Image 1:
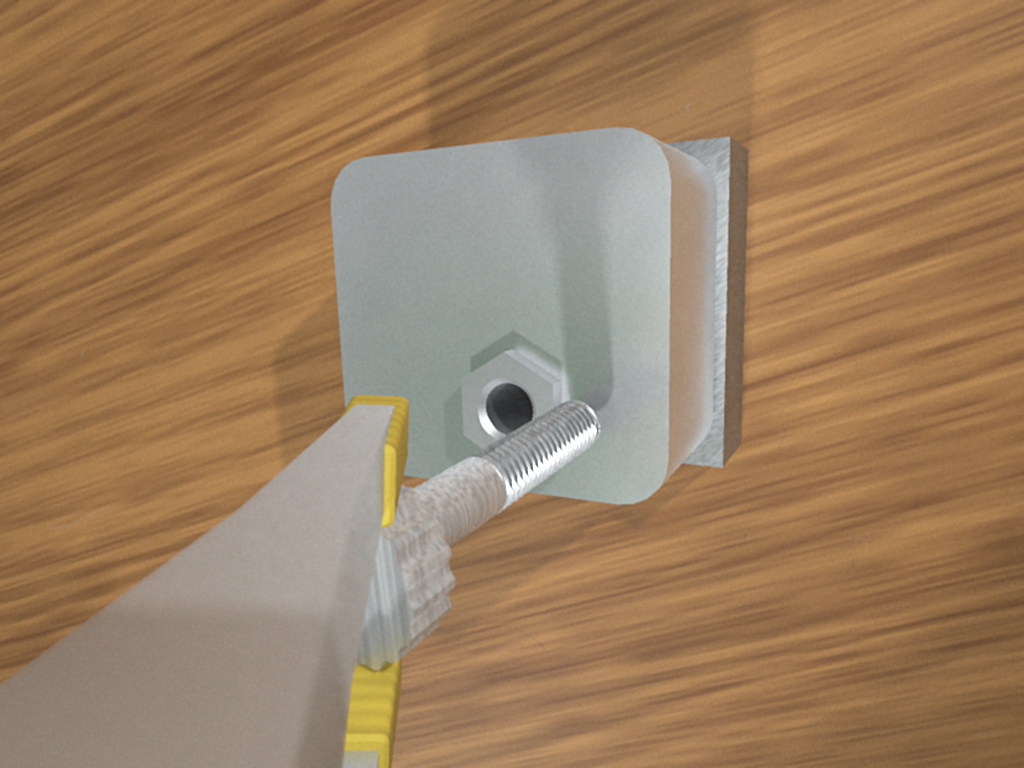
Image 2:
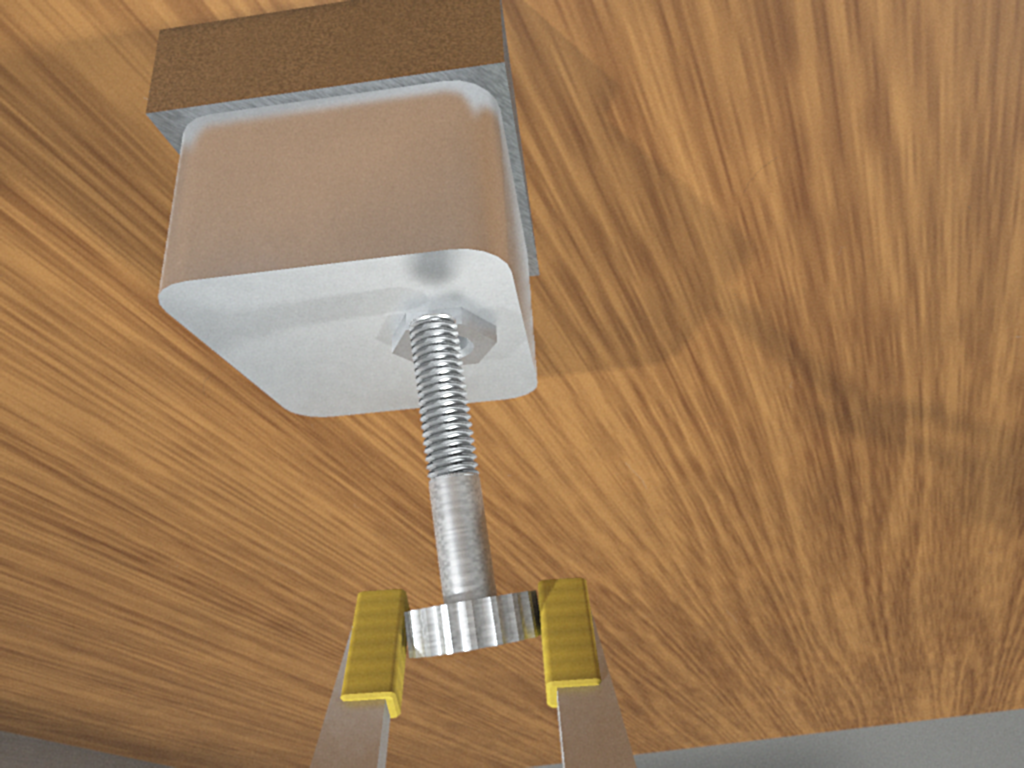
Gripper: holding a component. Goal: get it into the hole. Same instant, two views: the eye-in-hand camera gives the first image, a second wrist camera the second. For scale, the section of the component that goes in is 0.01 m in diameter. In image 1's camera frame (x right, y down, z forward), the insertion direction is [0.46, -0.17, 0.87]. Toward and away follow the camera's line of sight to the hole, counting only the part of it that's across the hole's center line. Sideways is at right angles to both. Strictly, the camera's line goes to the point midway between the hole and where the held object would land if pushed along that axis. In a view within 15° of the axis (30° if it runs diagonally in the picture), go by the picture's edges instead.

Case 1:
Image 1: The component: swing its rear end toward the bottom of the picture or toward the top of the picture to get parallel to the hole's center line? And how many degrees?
2° up

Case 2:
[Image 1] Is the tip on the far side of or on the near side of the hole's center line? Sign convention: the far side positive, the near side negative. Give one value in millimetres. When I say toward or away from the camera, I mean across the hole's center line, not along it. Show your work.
Image 1: tip at (577, 424), hole at (506, 410)
Image 2: tip at (432, 322), hole at (444, 347)
Let g be the gap along the axis, d the offset away from image 1's camera, and s the offset downward in image 1
s ≈ 8.7 mm
In image 1 it looks -11.5 mm out along the axis: 0.5 g + 0.86 d - 0.05 s = -11.5
In image 2 it looks -5.2 mm out along the axis: 0.9 g + 0.33 d - 0.28 s = -5.2
Solving: g = 2.1 mm, d = -14.1 mm
=> -14.1

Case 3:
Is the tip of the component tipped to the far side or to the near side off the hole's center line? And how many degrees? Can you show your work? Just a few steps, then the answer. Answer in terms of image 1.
Tip at (577, 424)
50 mm back along its center line: (406, 534)
If it were straight, that would be at (433, 508)
The difference has a component of 38.3 px to the far side
At about 5.9 px/mm, that's 38.3 / 5.9 = 6.5 mm
Its rear end leans asin(6.5 / 50) = 7° that way, so its tip points to the near side
=> 7° to the near side

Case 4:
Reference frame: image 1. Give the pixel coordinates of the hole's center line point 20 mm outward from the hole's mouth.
(454, 432)

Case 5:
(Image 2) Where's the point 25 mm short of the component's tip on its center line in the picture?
(448, 440)

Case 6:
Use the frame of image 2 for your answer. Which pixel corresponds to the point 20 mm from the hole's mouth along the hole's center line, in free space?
(446, 431)

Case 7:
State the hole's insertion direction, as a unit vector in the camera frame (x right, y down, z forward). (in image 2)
[-0.06, -0.92, 0.38]

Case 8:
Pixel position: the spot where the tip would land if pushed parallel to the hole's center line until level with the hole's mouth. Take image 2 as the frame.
(432, 313)

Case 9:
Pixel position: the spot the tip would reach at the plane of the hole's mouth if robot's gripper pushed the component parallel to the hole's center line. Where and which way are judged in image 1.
(581, 421)

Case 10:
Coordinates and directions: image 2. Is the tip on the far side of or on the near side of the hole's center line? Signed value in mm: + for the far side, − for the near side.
-16.4

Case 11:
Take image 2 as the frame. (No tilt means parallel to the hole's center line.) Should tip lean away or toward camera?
away

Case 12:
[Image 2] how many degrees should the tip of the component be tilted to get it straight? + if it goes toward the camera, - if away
-4°
